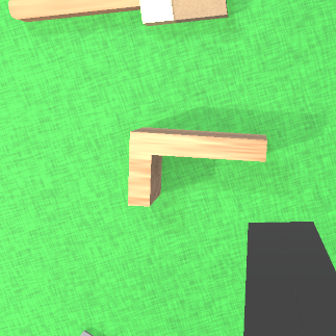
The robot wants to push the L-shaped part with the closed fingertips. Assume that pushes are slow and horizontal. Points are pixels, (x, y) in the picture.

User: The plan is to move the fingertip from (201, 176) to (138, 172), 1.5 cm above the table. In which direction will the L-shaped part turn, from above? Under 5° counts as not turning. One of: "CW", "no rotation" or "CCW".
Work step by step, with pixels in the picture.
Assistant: In the picture, it goes mostly left.
The center of mass is at (185, 152).
The push's line passes below the center of mass.
Pushing left, below the center of mass, turns it clockwise.
Answer: CW
